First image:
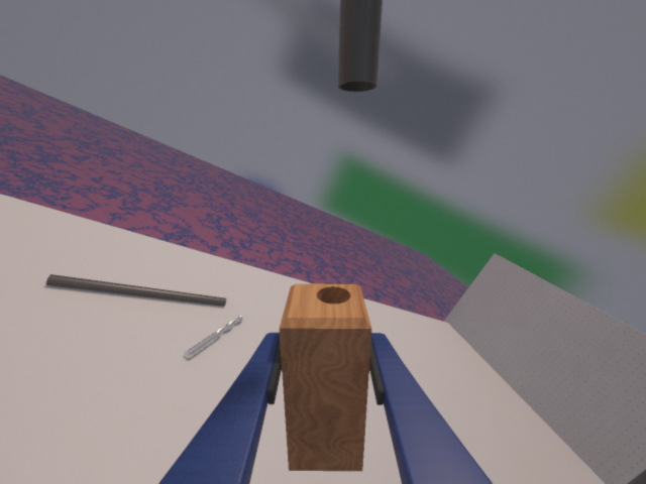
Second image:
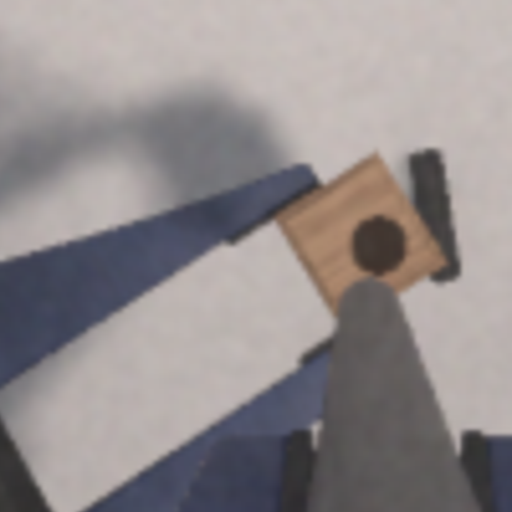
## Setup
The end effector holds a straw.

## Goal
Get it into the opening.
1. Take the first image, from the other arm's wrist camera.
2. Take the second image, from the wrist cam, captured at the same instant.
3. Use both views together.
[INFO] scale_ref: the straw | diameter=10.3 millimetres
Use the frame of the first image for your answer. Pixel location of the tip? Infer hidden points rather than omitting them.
[357, 86]

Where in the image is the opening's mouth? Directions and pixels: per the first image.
[333, 294]

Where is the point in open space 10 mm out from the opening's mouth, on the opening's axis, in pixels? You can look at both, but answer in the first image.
[333, 269]

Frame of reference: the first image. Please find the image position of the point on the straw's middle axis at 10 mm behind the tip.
[359, 42]

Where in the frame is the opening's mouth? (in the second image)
[378, 245]

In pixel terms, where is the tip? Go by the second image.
[369, 310]

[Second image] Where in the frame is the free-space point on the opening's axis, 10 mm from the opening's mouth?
[378, 247]

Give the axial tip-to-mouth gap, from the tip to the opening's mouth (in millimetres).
65 mm

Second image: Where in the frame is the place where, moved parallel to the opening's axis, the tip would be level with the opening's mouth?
[373, 281]

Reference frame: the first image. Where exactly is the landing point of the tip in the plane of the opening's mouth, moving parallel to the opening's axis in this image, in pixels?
[350, 301]

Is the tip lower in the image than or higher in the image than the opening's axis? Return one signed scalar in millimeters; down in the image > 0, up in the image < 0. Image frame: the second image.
7

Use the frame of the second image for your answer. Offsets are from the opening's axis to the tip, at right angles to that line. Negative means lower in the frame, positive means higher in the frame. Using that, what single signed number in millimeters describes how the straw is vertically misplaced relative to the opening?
-7 mm

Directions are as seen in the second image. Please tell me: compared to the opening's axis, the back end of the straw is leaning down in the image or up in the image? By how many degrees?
0°
